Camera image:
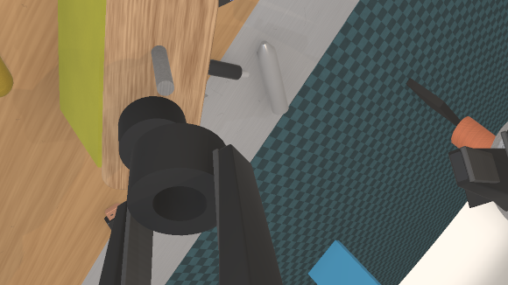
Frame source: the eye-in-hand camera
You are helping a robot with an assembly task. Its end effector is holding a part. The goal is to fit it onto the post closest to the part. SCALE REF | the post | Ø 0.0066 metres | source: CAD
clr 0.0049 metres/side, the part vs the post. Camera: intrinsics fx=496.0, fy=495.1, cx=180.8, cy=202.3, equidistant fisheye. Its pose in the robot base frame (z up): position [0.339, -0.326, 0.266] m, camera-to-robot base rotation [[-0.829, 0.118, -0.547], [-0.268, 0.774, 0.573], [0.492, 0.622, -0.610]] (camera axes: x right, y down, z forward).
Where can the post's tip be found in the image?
(165, 88)

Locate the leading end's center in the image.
(180, 159)

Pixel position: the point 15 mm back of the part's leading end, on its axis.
(179, 194)

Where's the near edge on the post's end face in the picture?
(164, 80)

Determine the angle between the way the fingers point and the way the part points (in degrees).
0 degrees

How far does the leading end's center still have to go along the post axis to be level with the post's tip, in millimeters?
35 mm

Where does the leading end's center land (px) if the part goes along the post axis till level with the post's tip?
(169, 103)

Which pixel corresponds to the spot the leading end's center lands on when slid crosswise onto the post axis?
(175, 142)

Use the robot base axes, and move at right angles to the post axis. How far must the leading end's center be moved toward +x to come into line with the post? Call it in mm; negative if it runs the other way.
3

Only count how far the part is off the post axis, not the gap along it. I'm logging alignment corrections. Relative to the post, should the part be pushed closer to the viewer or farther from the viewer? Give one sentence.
It should be pushed closer to the viewer.

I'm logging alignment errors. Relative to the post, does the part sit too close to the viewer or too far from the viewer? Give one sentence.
It sits too far from the viewer.

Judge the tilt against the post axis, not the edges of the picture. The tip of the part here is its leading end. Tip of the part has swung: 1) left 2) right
2

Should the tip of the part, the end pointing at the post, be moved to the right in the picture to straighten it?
No

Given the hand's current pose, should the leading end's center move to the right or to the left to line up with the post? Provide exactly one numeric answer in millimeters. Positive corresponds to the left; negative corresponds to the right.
0

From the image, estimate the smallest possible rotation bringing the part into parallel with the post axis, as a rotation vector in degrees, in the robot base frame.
[9, -4, -3]

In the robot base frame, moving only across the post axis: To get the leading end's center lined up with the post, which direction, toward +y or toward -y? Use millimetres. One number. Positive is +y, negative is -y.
-6

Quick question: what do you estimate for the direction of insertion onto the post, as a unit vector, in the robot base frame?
[-0.38, -0.07, -0.92]

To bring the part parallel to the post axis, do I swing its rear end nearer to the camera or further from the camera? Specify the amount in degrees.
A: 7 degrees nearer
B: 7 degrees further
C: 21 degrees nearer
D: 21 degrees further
A

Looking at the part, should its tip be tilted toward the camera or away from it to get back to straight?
away
